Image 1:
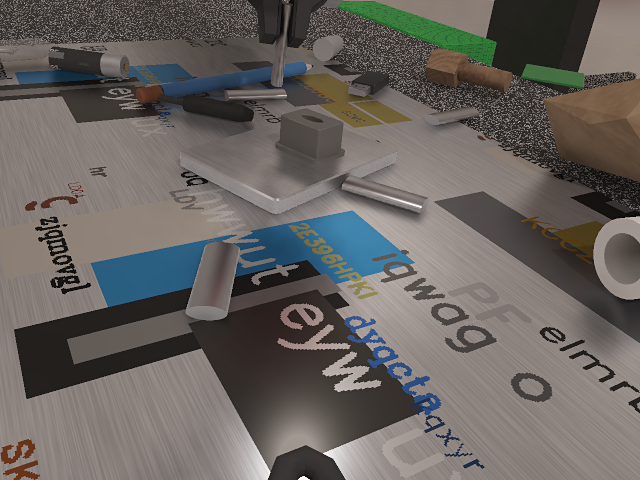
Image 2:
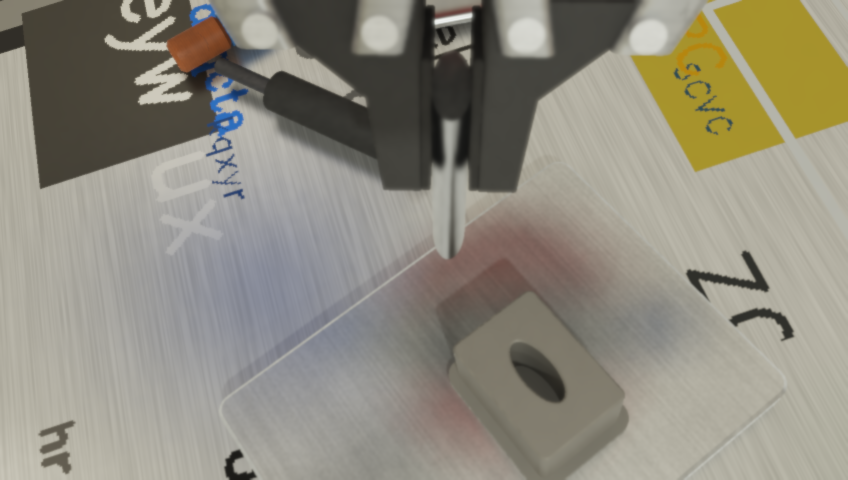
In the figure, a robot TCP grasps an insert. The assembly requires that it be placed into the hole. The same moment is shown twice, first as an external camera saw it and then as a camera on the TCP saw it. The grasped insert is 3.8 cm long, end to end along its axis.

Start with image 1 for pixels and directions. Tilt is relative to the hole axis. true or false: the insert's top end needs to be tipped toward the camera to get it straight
true
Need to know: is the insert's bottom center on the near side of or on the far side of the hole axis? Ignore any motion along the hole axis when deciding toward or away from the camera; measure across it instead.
Far side
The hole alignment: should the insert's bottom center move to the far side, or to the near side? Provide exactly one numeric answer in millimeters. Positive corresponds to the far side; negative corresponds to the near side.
-20.6
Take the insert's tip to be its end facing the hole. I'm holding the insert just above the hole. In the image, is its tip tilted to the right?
No
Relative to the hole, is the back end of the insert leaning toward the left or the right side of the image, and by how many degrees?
Toward the right side, 5 degrees
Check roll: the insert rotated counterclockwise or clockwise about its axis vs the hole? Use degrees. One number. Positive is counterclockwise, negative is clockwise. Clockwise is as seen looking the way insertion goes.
-38
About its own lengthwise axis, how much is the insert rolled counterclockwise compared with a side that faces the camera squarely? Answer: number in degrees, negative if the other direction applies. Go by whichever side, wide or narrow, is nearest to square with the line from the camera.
9
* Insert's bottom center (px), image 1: (276, 84)
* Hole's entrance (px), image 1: (312, 118)
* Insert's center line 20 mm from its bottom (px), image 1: (281, 42)
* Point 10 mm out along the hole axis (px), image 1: (313, 97)
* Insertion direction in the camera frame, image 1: [-0.08, 0.85, 0.51]
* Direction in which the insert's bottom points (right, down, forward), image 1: [-0.16, 0.89, 0.43]
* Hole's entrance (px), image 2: (537, 370)
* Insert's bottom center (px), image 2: (448, 227)
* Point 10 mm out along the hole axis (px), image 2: (537, 351)
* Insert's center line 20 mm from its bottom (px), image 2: (450, 160)
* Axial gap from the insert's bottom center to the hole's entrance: 9.1 mm
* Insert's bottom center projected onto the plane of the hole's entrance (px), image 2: (452, 250)
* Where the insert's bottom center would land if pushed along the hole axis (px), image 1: (275, 102)
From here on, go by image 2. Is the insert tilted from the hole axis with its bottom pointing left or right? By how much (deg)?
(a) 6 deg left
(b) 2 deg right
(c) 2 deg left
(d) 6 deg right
a
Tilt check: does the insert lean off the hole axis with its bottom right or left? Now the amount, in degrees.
6 deg left
